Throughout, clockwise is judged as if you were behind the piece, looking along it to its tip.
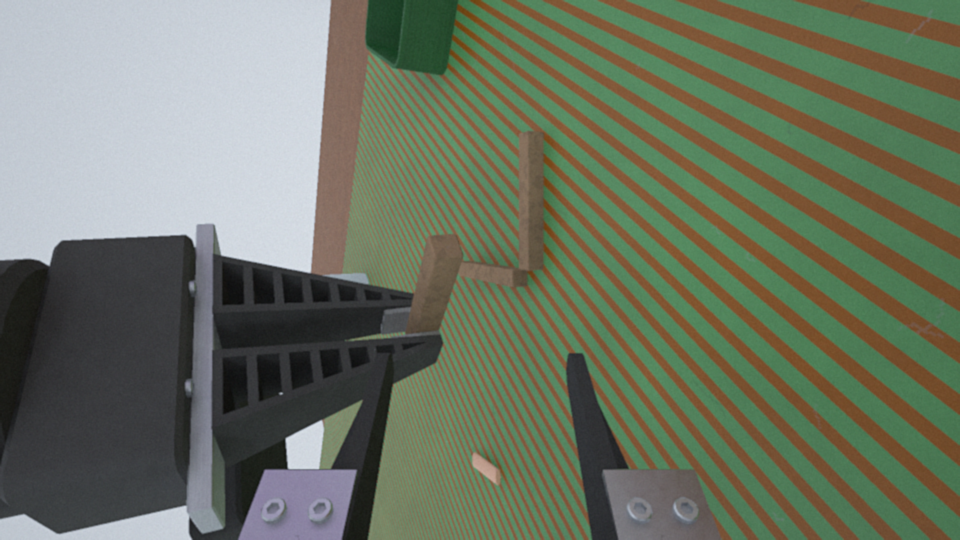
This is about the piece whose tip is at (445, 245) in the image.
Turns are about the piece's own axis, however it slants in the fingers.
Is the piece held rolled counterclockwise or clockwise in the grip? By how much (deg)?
0°
